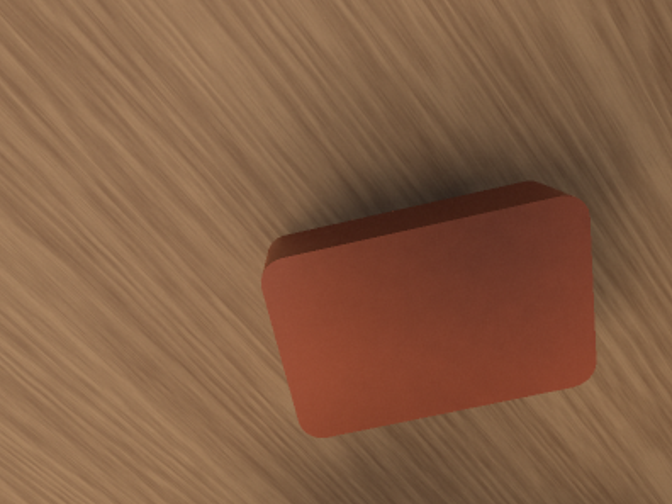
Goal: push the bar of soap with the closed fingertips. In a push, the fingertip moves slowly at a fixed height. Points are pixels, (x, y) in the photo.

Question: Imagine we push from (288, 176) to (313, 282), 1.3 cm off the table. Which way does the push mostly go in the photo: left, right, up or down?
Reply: down

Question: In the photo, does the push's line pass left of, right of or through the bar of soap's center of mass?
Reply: Left of it

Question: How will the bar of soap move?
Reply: It slides, and turns counterclockwise by about 15° (seen from above).
